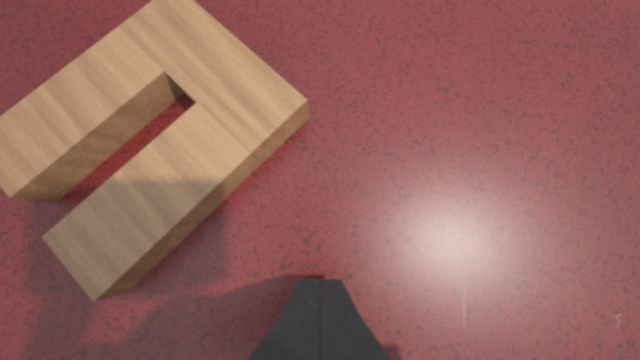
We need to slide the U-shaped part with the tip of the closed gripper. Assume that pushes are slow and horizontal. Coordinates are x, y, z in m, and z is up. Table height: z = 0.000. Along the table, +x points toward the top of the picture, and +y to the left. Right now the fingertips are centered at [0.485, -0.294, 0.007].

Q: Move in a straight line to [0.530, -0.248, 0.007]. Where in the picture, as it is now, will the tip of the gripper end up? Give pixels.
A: [191, 156]

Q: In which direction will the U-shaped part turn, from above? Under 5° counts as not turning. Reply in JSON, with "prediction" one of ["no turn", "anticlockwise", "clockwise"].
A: {"prediction": "no turn"}

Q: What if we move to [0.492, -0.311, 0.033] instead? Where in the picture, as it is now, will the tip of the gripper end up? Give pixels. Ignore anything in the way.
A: [390, 278]

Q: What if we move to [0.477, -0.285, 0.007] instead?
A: [291, 314]
